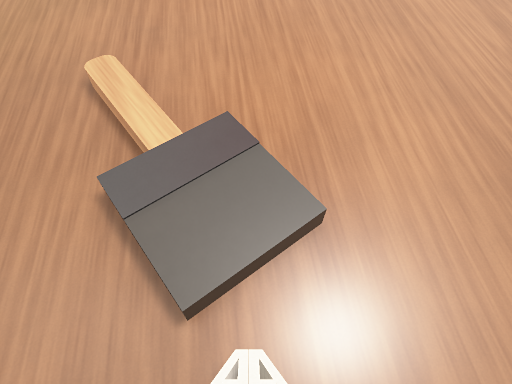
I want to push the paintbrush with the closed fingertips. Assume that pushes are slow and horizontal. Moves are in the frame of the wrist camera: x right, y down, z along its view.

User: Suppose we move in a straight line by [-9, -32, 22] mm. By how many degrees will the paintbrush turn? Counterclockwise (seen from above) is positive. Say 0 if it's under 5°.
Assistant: 0

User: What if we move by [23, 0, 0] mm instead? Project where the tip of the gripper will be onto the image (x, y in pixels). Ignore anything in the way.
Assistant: [319, 361]
